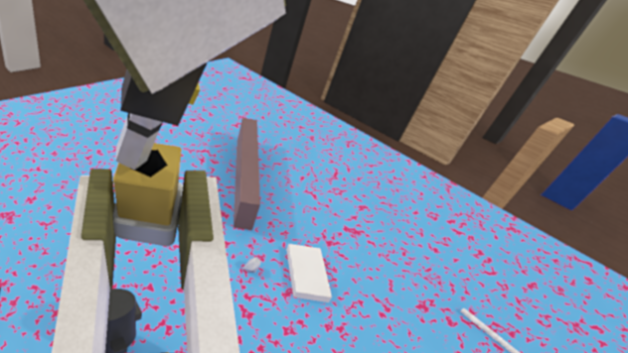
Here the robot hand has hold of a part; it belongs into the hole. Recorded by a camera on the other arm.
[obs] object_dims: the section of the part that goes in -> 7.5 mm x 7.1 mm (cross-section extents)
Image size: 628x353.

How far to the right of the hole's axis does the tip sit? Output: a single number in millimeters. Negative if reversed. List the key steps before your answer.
Tip at [129, 157], hole at [148, 162]
Gap along the axis ≈ 2.4 mm
Pushed straight in, it lands at [129, 164]
Its miss has a component of 18.5 px to the left
Scale that way ≈ 4.34 px/mm
Offset = 18.5 / 4.34 = 4.3 mm
Answer: -4.3
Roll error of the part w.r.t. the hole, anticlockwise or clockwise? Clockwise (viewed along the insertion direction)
Anticlockwise
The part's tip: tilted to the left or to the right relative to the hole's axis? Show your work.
Tip at [129, 157]
10 mm back along its center line: [142, 123]
If it were straight, that would be at [127, 125]
The difference has a component of 15.5 px to the right
At about 4.86 px/mm, that's 15.5 / 4.86 = 3.2 mm
Its rear end leans asin(3.2 / 10) = 19° that way, so its tip points to the left
Answer: Left
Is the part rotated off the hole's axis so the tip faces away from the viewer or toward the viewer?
Toward
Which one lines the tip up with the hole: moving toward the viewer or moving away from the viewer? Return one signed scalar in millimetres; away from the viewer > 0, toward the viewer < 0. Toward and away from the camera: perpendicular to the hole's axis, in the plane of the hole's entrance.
0.6
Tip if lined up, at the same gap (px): [148, 155]
